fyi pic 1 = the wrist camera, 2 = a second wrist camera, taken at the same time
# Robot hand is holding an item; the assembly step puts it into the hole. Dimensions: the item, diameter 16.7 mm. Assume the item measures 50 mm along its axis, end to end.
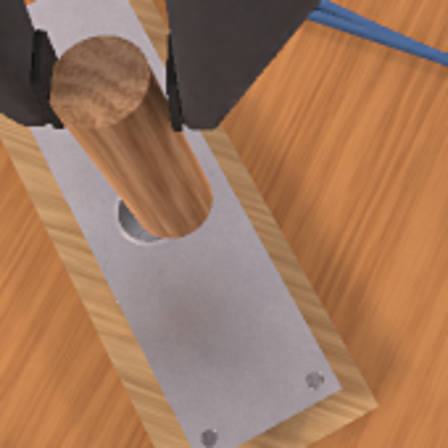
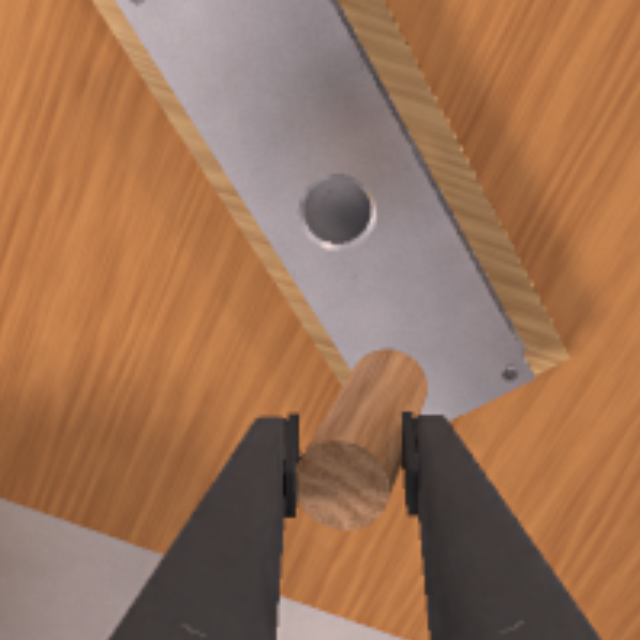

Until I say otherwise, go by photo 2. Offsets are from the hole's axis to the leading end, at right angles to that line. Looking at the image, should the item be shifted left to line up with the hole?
Yes
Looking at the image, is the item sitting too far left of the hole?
No
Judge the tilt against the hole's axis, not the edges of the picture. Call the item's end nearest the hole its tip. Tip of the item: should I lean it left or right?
Left.
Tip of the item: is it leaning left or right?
Right.
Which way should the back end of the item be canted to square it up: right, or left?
It should be canted right.
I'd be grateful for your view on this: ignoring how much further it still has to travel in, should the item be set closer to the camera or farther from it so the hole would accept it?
closer
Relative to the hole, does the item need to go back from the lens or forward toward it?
Forward toward the lens, 15.1 mm.
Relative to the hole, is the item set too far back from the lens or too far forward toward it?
Too far back from the lens, 15.1 mm.
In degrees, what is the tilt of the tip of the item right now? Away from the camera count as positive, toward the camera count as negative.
+8°
